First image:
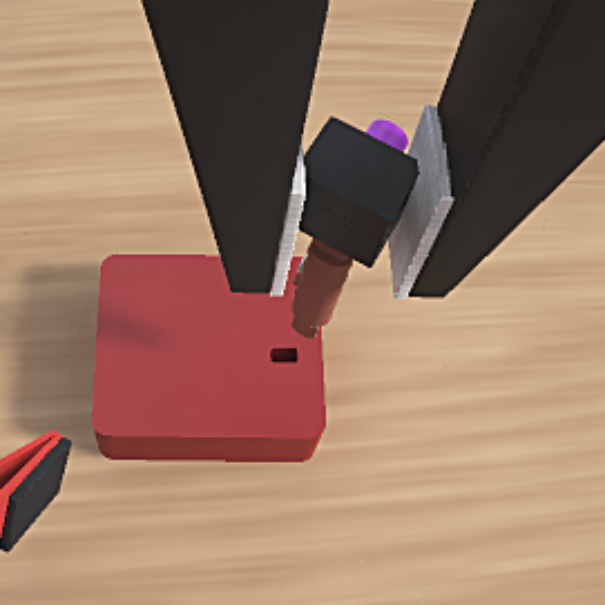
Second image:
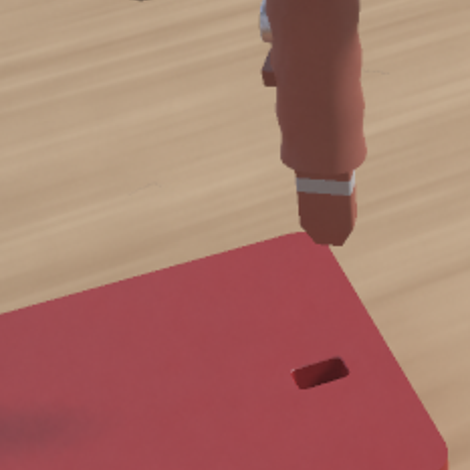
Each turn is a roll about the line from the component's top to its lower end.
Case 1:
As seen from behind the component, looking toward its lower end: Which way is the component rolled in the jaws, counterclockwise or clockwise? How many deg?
30.4° clockwise
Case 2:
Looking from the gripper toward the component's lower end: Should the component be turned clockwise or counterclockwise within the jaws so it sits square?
counterclockwise
